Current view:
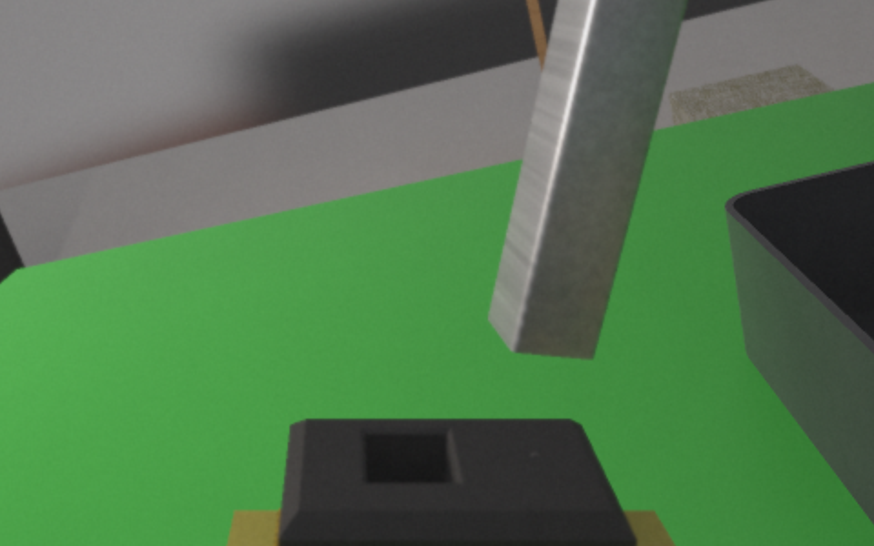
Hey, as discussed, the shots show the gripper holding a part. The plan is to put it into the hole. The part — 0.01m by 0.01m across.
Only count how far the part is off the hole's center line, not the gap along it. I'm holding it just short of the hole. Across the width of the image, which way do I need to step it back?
To the left.
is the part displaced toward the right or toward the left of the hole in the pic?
toward the right
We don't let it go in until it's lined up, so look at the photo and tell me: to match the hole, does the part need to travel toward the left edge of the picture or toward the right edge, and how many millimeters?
Toward the left edge, 14.7 mm
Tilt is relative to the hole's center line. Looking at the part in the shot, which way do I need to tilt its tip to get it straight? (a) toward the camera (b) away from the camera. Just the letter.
b
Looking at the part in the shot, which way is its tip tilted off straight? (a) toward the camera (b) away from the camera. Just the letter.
a
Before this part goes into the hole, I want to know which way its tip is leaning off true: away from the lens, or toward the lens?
Toward the lens
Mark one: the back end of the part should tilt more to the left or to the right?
left
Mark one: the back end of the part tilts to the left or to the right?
right
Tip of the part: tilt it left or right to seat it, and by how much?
Right by 8.5°
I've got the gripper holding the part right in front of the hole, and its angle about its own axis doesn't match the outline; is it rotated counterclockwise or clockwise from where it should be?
It's rotated 7.5° counterclockwise from where it should be.
